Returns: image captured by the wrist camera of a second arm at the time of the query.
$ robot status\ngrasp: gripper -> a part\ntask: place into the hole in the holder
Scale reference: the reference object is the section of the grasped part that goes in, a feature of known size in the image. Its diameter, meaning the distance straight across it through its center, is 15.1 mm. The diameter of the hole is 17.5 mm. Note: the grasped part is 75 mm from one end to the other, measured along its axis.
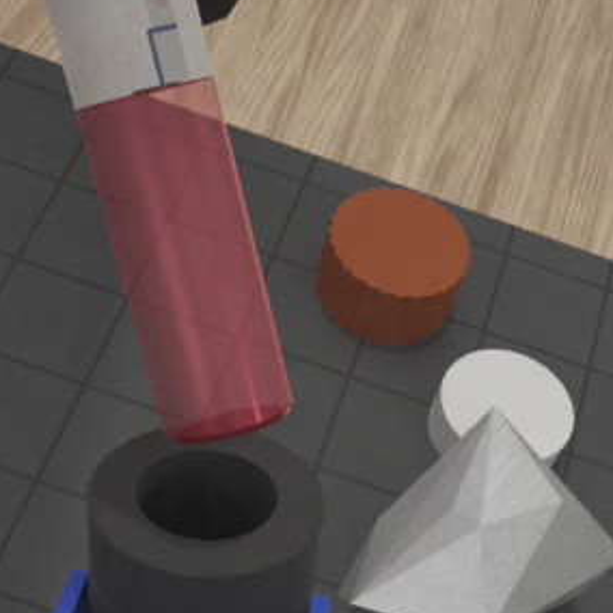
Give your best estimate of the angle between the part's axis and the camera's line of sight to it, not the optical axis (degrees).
77.2°
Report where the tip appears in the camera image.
(230,424)
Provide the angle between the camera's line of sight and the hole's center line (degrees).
50.6°
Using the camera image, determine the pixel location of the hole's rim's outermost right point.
(277,497)
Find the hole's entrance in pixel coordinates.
(207,493)
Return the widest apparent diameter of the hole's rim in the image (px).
142 px
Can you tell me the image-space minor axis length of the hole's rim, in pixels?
90 px
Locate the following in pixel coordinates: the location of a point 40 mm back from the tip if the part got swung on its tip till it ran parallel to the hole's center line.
(253,84)
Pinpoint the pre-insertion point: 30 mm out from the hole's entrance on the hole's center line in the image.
(218,279)
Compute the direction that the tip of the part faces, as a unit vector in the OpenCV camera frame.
[0.23, 0.92, 0.31]
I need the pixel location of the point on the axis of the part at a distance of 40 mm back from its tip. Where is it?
(137,64)
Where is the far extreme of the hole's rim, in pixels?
(210,450)
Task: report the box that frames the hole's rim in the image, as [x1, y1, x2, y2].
[135, 450, 277, 540]
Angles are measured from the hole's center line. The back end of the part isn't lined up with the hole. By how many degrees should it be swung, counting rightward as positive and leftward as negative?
+17.8°
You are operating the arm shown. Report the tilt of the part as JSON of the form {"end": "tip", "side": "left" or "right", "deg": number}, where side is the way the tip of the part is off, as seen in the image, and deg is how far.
{"end": "tip", "side": "right", "deg": 17.8}
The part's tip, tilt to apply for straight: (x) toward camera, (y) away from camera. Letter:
y
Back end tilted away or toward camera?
away
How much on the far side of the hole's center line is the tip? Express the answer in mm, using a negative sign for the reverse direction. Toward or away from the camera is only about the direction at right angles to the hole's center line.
-3.0
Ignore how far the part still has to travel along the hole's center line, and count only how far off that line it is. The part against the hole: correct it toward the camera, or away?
away
